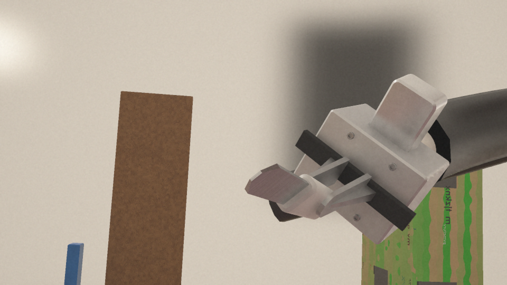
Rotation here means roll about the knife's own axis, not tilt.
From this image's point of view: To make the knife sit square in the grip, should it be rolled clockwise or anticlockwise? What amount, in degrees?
13 deg anticlockwise

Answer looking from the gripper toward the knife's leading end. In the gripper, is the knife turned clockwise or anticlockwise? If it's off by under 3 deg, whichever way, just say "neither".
anticlockwise

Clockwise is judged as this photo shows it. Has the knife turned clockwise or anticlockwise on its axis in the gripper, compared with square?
clockwise

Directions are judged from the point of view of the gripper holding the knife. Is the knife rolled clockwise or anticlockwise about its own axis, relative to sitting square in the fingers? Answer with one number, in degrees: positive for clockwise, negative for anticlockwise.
-13
